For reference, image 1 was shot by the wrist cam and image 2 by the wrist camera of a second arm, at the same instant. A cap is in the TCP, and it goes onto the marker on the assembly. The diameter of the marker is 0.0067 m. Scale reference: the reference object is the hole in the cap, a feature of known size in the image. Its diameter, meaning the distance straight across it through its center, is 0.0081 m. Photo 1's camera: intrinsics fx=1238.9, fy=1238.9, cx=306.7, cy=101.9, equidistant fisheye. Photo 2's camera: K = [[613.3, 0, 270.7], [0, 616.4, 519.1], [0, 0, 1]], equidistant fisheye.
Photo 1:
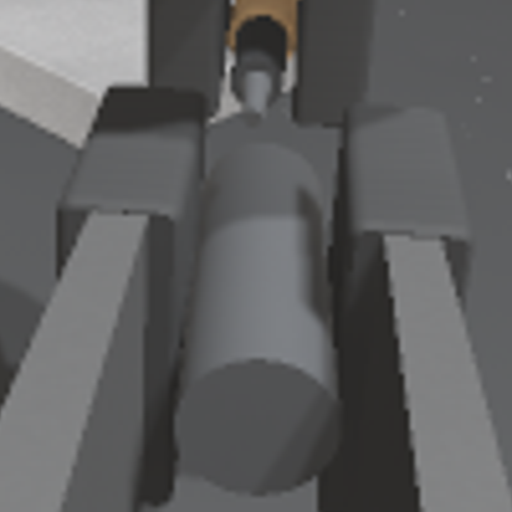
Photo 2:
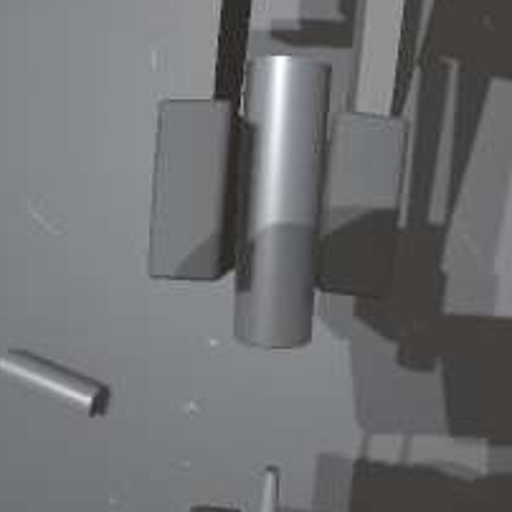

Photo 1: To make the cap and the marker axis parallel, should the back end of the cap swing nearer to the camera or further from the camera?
further
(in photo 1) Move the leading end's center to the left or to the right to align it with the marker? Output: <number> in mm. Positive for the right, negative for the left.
-1.7
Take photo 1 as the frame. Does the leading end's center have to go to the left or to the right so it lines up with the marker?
left
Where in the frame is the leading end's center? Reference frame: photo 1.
(261, 196)
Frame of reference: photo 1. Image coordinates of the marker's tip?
(252, 118)
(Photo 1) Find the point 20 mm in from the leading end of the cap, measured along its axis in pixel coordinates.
(259, 303)
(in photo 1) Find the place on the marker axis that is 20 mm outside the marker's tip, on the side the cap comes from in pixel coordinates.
(241, 206)
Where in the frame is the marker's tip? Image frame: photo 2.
(272, 468)
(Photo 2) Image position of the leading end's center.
(271, 338)
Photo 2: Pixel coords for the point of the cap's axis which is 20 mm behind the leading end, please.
(280, 190)
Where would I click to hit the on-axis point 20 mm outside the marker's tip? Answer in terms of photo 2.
(285, 334)
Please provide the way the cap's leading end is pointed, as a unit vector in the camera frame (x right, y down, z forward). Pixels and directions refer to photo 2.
[-0.06, 0.86, 0.51]
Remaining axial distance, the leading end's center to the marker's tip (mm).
19.4 mm
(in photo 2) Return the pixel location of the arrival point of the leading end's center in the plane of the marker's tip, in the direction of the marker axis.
(260, 469)
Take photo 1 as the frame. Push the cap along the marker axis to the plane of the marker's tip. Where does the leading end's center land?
(269, 113)
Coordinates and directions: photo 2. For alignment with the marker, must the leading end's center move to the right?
yes
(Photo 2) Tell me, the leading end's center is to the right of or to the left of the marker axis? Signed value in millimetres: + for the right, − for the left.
-1.7
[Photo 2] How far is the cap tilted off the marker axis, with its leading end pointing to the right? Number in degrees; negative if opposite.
2
